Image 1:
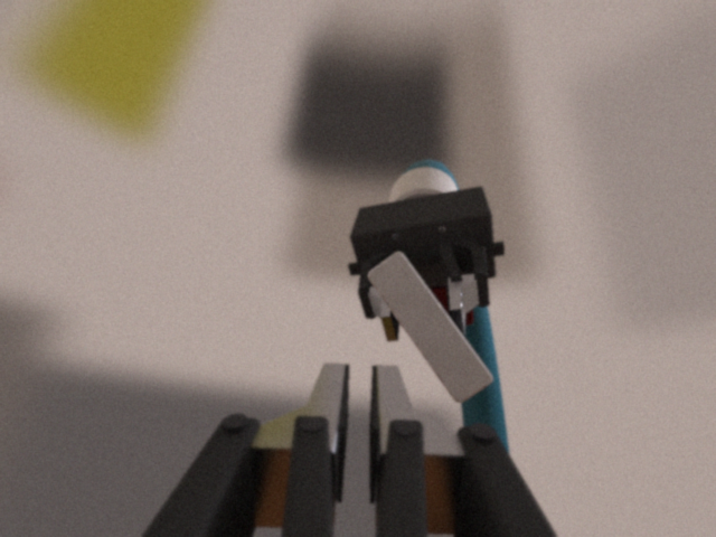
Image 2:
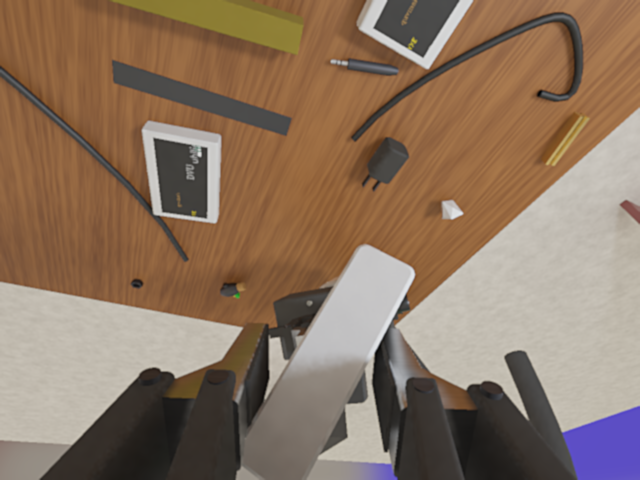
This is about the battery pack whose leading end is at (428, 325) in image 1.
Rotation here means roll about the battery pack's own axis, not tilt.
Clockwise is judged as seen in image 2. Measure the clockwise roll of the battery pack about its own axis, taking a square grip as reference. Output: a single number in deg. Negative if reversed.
29

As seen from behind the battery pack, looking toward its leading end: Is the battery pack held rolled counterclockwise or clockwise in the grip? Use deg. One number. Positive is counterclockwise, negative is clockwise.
-29

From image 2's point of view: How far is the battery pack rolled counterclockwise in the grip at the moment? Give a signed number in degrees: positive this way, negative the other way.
-29
